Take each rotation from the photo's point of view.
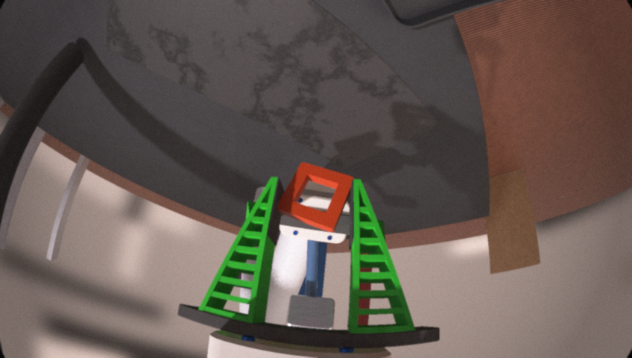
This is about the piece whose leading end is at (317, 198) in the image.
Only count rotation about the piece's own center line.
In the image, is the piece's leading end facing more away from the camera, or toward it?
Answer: Away
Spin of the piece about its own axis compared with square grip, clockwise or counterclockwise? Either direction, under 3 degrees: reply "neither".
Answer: Clockwise
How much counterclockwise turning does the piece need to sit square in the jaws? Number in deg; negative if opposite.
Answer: 18.9
